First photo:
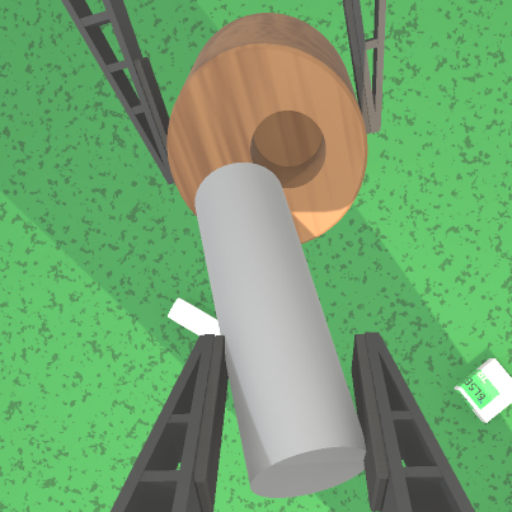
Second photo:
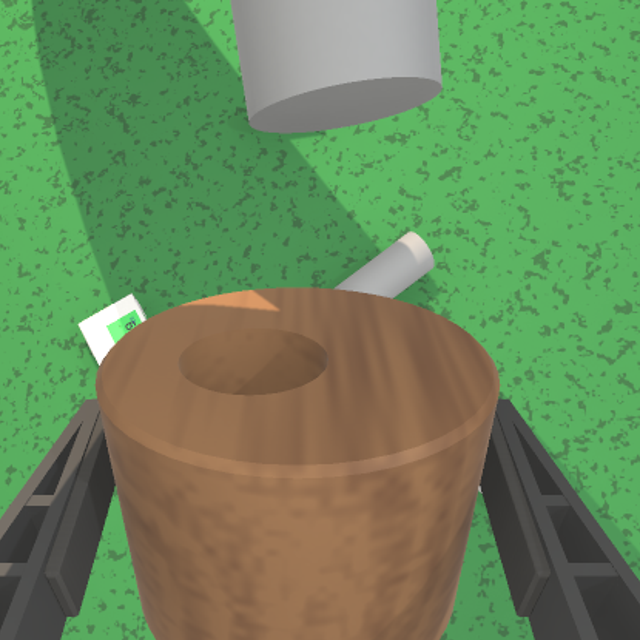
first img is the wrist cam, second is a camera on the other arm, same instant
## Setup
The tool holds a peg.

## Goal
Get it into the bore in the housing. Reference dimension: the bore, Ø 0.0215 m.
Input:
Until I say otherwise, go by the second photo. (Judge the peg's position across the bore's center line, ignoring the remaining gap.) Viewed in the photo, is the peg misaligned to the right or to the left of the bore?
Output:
Right
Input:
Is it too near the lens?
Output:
Yes
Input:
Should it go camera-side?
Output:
No.
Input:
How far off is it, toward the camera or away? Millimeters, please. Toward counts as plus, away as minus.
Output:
+2.8 mm
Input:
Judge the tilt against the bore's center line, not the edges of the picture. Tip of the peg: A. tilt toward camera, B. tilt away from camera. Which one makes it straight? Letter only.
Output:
B
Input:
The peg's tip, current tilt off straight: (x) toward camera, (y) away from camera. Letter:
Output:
x
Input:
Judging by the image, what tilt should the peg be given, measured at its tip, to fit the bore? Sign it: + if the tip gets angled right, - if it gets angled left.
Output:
-8.3°
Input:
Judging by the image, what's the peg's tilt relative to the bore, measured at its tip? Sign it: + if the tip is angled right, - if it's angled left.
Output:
8.3°
